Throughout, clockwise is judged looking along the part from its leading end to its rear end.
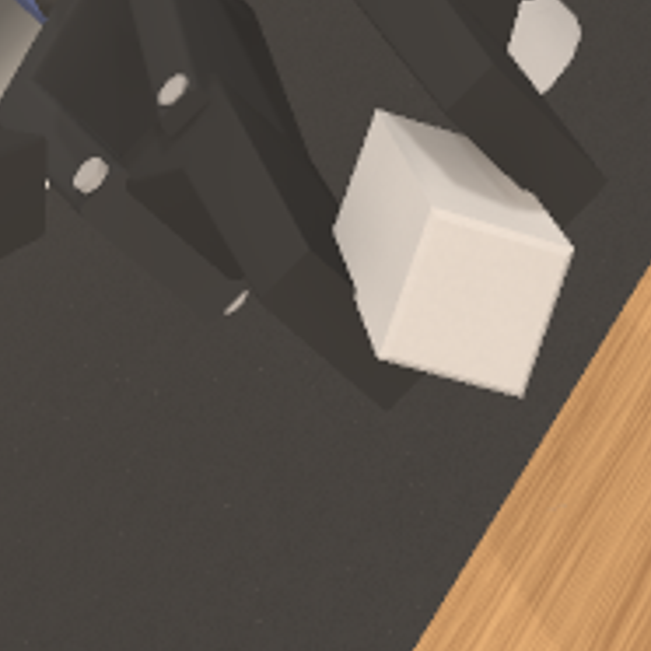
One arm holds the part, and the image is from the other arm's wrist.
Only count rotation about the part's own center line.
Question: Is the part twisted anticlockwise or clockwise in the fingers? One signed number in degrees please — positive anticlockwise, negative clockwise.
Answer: +27
